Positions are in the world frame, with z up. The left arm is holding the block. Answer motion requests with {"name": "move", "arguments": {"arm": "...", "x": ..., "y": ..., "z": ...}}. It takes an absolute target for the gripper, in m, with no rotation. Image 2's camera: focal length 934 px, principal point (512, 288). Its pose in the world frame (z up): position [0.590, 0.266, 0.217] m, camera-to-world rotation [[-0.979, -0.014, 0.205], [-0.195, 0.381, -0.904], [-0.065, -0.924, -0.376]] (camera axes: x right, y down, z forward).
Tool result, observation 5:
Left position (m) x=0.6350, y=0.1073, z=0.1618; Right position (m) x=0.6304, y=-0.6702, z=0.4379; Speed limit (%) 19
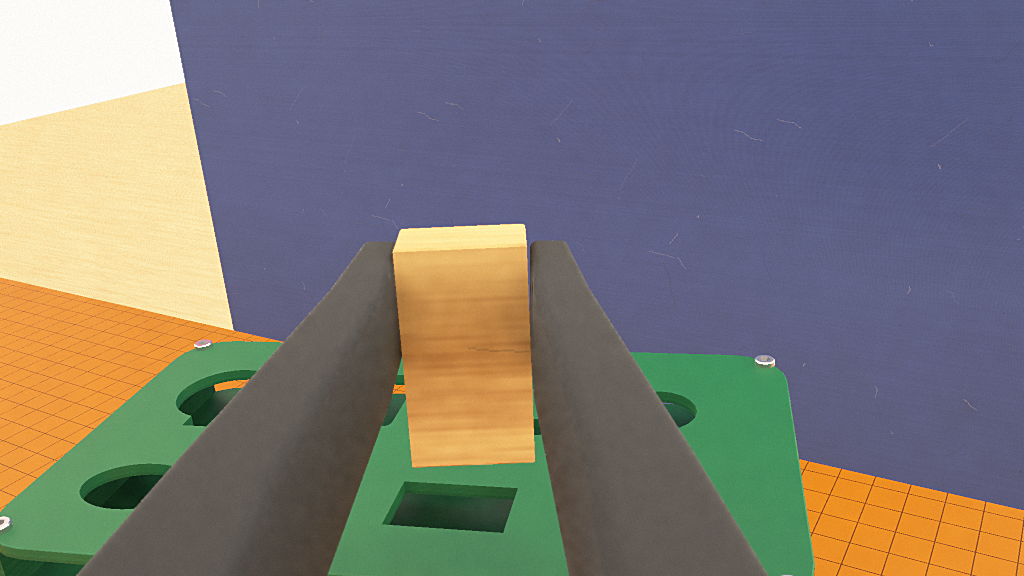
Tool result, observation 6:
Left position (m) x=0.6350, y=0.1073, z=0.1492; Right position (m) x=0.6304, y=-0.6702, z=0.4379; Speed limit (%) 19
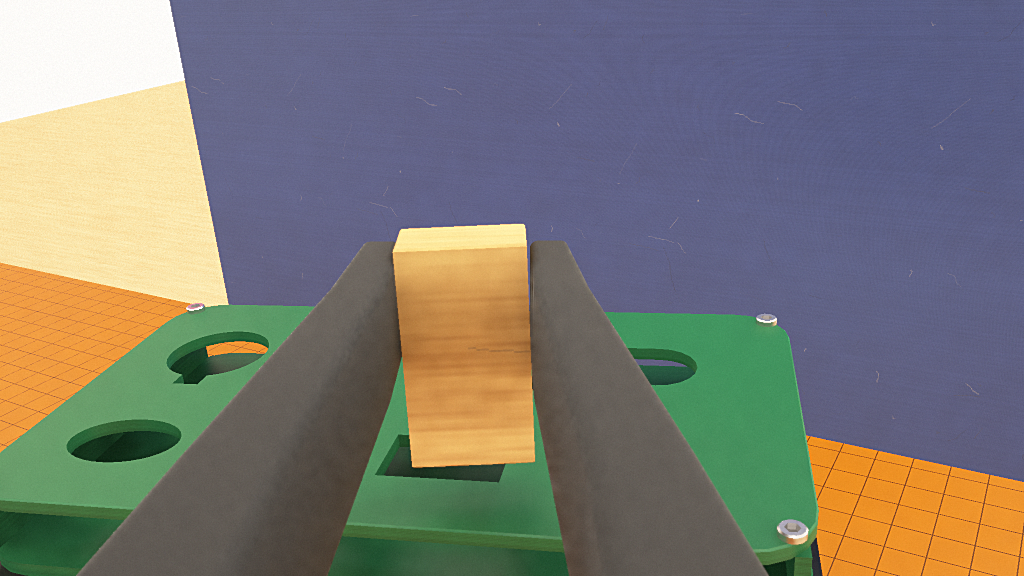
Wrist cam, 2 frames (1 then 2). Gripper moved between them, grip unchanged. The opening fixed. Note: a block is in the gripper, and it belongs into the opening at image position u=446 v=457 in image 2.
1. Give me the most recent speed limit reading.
19%
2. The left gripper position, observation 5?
x=0.6350, y=0.1073, z=0.1618
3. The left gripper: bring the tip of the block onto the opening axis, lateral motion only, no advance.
{"name": "move", "arguments": {"arm": "left", "x": 0.6453, "y": 0.0946, "z": 0.1492}}
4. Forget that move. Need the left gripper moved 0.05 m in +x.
{"name": "move", "arguments": {"arm": "left", "x": 0.6850, "y": 0.1073, "z": 0.1492}}
